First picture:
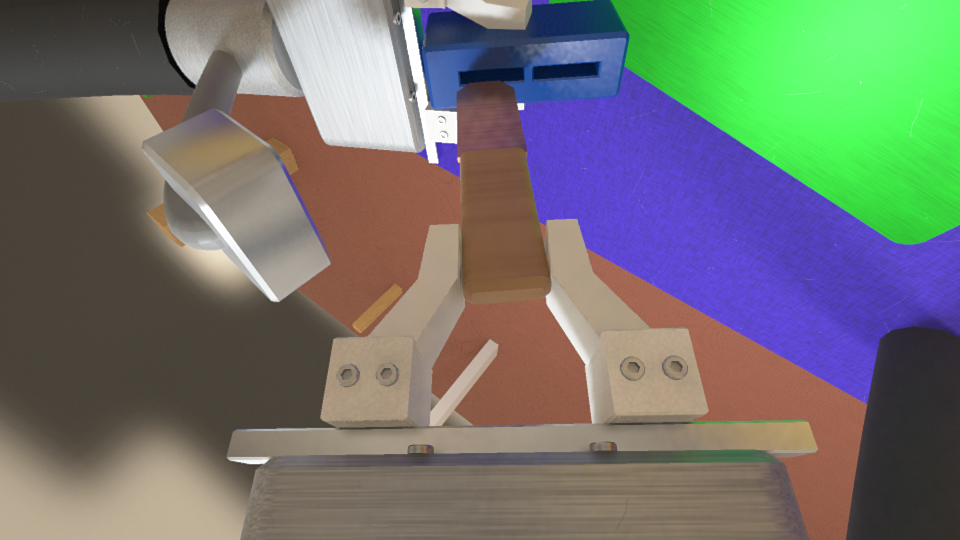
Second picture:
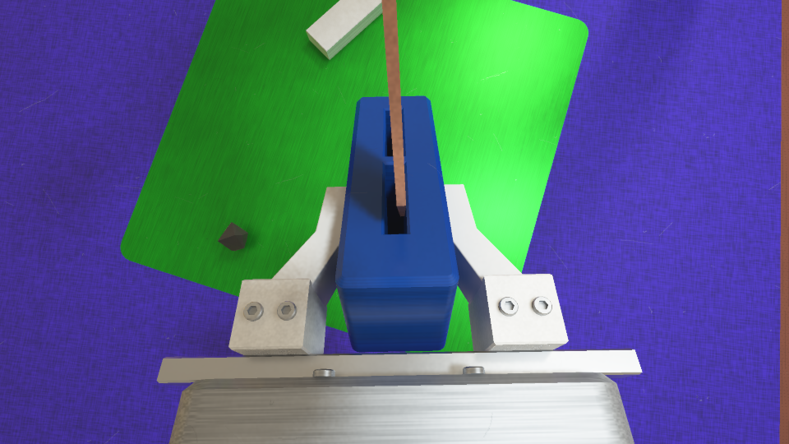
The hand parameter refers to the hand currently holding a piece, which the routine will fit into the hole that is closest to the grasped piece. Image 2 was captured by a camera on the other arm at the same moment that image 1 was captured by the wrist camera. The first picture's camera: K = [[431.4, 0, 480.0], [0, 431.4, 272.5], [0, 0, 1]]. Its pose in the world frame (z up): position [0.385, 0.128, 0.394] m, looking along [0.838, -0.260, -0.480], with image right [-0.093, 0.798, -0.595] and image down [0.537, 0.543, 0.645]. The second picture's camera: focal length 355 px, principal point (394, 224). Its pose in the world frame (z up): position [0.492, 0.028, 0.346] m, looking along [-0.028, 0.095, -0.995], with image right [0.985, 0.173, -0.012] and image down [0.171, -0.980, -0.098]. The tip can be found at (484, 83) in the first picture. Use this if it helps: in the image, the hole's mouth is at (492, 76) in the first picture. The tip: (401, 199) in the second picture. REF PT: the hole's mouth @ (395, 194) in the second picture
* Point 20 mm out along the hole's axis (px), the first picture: (493, 103)
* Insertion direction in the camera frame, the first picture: [-0.01, -0.78, 0.63]
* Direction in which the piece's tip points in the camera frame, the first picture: [-0.04, -0.75, 0.66]
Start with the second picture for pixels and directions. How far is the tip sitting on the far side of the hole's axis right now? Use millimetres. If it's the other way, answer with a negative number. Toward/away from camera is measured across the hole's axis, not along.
-3.4
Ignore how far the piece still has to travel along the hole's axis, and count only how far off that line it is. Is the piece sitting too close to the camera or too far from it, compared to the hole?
Too close
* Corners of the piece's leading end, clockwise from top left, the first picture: (469, 83), (499, 80), (499, 82), (469, 85)
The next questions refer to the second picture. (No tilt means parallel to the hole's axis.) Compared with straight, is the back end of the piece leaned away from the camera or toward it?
Away from the camera
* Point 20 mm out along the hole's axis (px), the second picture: (393, 125)
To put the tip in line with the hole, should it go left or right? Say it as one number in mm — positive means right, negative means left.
-1.7
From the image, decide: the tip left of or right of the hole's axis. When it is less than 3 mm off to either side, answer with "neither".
neither
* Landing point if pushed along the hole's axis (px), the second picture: (401, 203)
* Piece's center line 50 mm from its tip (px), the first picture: (491, 152)
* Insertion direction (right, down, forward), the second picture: [0.02, 0.68, 0.73]
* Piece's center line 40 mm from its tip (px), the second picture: (391, 19)
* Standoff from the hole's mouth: 1.4 mm
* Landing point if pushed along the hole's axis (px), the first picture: (484, 81)
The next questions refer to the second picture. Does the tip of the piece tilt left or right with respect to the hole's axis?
Right
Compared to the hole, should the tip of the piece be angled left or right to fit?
Left.
